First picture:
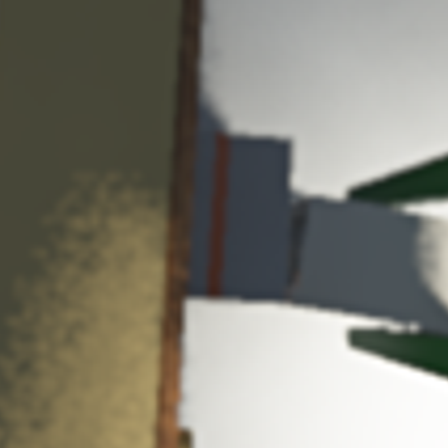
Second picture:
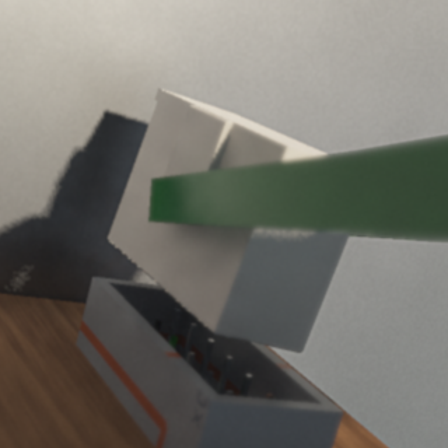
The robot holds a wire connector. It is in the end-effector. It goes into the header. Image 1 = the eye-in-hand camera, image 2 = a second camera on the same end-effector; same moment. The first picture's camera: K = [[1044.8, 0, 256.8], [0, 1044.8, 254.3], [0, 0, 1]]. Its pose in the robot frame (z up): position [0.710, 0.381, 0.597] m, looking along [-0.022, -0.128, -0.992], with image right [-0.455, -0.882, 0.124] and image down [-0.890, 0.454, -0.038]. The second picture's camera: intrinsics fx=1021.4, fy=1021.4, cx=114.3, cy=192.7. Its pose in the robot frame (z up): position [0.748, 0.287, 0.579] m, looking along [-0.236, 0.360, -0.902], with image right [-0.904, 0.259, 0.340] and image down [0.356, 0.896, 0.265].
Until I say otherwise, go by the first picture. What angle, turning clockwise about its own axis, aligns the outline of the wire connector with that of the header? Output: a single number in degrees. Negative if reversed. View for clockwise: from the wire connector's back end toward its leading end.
+1
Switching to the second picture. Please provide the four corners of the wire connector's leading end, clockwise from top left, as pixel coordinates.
[107, 240], [181, 259], [301, 354], [213, 334]
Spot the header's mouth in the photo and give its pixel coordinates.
[204, 336]
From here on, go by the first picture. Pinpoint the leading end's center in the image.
[279, 252]
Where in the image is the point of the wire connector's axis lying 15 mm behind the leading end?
[380, 270]
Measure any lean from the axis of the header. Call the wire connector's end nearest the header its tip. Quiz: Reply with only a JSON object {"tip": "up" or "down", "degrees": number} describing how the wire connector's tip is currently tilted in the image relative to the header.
{"tip": "up", "degrees": 6}
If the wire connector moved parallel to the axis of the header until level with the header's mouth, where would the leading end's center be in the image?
[255, 251]
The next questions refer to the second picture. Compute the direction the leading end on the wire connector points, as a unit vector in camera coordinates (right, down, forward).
[-0.34, 0.93, 0.15]
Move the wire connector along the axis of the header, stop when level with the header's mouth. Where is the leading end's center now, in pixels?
[189, 313]
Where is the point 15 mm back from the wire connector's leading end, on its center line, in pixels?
[230, 198]
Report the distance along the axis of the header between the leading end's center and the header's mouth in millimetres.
3 mm
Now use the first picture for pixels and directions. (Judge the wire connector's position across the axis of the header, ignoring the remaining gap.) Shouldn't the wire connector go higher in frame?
Yes
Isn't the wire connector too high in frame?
No
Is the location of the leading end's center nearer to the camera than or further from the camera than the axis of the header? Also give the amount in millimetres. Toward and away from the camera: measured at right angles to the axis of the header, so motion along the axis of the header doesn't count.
9 mm further
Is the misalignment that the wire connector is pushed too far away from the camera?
Yes
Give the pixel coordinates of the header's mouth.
[264, 232]
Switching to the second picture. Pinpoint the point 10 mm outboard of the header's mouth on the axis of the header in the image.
[222, 270]
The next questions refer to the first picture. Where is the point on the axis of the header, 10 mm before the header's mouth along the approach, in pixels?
[338, 237]
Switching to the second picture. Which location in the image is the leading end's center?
[195, 291]
